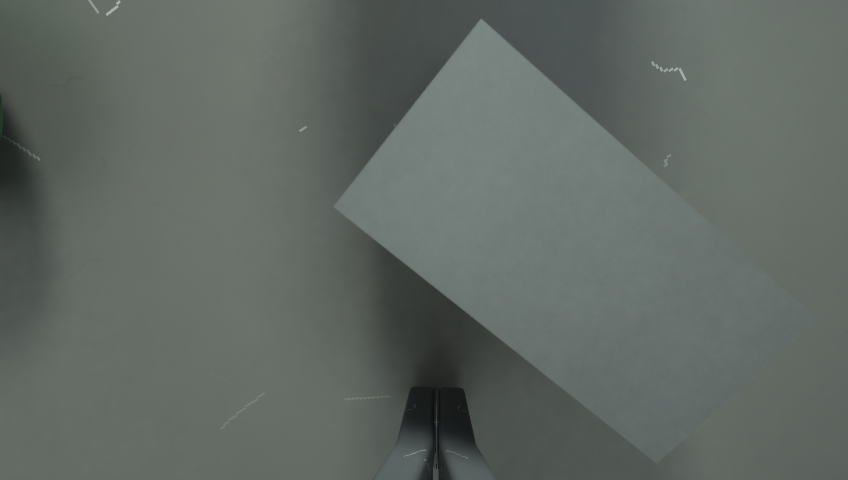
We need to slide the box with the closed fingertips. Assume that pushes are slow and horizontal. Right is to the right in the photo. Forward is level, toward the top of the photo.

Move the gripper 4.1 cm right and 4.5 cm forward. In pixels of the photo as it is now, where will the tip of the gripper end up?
[569, 282]

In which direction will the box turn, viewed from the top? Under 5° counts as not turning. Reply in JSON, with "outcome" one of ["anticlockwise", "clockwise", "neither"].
{"outcome": "anticlockwise"}
